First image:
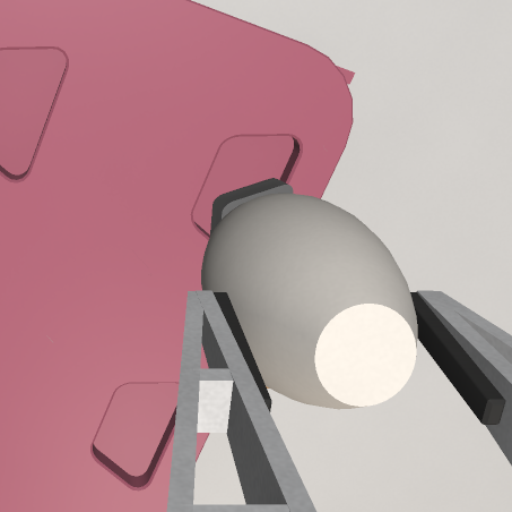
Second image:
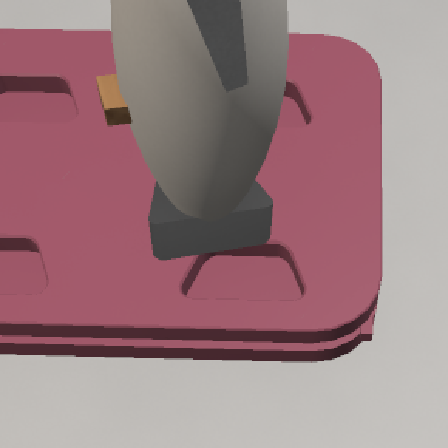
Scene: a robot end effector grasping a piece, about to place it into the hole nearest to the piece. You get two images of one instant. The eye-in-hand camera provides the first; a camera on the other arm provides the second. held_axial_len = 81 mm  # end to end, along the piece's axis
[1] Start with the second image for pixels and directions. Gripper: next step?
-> Swing the piece's rear end 6 deg to the left, pivoting on its tip. Twist it 18 deg clockwise, as seen from its rear end. Move the piece 7.9 mm to the right and 1.4 mm toward the viewer. Then slide it straight in.

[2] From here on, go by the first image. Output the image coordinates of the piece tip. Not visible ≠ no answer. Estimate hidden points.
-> [240, 240]

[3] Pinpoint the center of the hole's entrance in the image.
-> [242, 192]

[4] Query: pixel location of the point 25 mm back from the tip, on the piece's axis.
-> [266, 264]

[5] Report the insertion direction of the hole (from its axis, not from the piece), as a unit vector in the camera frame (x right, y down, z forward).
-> [0.04, -0.29, 0.96]

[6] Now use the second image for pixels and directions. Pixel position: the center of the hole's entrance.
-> [243, 269]

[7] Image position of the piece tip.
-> [207, 230]

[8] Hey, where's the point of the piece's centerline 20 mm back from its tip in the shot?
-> [205, 166]

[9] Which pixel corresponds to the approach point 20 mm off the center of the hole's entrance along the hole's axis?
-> [237, 216]

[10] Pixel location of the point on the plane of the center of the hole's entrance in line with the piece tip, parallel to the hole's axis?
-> [214, 268]

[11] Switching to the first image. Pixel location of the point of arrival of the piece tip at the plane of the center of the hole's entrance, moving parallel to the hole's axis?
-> [228, 222]

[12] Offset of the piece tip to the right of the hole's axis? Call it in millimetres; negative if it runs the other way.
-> -2.7
